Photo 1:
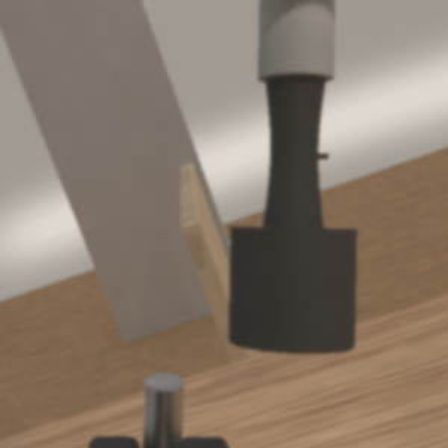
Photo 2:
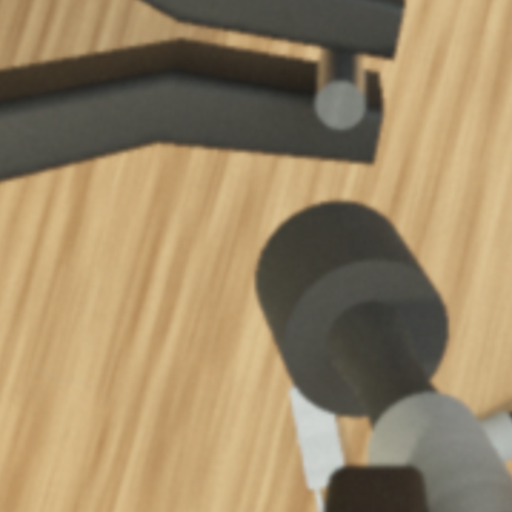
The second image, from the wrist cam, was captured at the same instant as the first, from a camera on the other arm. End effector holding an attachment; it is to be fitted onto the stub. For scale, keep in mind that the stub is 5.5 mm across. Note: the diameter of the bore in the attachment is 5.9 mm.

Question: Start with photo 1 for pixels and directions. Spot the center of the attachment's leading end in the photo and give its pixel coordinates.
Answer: (290, 344)
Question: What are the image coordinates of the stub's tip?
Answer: (164, 381)
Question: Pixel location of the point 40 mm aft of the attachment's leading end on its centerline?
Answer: (295, 59)
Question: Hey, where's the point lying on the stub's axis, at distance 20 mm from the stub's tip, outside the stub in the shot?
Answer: (170, 242)
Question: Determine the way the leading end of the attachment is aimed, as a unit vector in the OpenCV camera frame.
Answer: [-0.02, 1.00, -0.01]
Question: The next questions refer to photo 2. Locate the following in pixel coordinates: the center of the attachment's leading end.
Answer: (331, 272)
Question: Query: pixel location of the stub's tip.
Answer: (340, 105)
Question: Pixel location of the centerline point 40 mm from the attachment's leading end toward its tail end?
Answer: (433, 462)
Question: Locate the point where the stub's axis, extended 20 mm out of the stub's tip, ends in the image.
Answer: (339, 161)
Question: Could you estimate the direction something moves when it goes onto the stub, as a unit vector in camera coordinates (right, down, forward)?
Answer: [-0.03, -0.22, 0.98]
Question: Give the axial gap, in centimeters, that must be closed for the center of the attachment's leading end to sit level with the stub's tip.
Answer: 0.5 cm
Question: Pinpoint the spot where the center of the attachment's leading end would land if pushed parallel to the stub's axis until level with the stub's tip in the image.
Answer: (331, 256)
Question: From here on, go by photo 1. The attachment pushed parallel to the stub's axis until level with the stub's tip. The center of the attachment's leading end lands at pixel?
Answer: (288, 375)
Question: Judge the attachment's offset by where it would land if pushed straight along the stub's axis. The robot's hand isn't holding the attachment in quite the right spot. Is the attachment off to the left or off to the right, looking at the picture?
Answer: It's off to the right.
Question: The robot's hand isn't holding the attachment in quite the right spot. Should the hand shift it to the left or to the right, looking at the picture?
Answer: It should shift it to the left.
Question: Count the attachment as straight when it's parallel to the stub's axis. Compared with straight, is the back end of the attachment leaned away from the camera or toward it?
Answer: Away from the camera
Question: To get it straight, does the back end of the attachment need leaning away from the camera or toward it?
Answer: Toward the camera
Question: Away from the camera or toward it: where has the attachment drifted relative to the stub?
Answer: Away from it
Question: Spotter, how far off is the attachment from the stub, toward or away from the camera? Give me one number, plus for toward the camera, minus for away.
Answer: -5 mm
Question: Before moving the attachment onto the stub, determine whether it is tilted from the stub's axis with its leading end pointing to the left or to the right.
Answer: Right
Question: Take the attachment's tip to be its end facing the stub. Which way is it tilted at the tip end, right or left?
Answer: right
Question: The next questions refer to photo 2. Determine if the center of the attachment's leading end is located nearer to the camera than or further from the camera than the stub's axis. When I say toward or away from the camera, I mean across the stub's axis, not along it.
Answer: Further
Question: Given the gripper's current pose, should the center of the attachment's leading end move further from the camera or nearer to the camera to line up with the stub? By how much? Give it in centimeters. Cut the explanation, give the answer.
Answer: Nearer, 1.8 cm
